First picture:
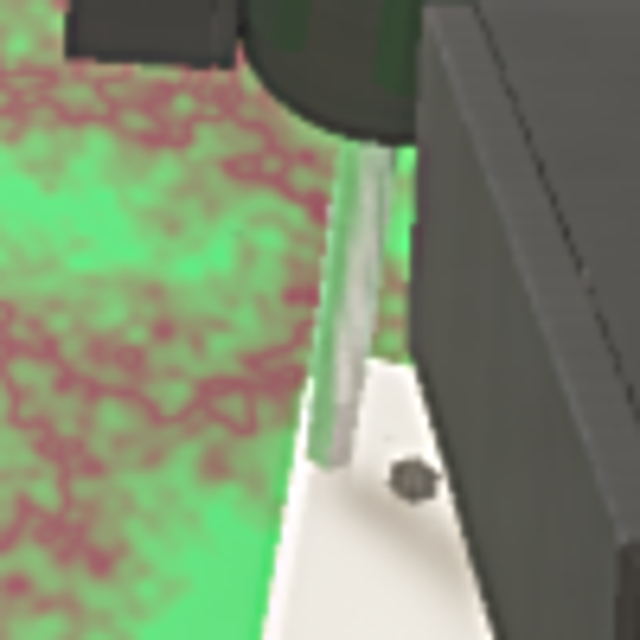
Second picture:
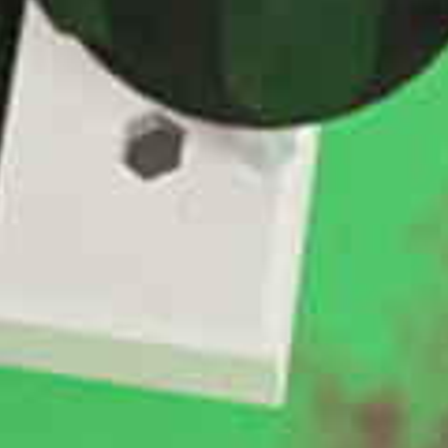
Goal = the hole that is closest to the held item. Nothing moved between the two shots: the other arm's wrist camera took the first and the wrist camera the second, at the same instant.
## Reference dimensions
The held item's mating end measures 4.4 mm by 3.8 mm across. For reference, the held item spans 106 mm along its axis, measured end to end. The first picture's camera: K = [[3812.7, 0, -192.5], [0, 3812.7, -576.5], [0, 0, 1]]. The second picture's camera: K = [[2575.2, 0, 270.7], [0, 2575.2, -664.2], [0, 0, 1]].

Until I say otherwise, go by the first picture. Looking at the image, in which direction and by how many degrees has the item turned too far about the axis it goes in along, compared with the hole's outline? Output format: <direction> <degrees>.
counterclockwise 8
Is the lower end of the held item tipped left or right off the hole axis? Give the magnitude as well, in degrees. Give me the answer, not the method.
right, 1°
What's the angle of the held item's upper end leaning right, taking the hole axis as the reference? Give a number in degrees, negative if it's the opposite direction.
-1
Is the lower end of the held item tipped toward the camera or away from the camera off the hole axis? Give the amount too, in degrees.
toward, 1°
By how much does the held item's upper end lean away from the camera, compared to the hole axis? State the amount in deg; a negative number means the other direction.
+1
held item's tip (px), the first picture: [327, 450]
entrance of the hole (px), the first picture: [414, 480]
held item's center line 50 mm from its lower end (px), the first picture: [381, 56]
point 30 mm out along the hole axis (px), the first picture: [457, 263]
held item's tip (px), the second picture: [265, 139]
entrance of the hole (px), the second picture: [151, 145]
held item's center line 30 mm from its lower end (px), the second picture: [265, 18]
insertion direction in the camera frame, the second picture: [0.01, 0.50, 0.87]
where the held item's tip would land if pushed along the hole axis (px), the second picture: [265, 149]
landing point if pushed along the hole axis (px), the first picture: [324, 469]
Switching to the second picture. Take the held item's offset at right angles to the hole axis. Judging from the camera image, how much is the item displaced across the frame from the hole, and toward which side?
7.3 mm toward the right
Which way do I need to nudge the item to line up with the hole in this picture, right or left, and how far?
Left, 7.3 mm
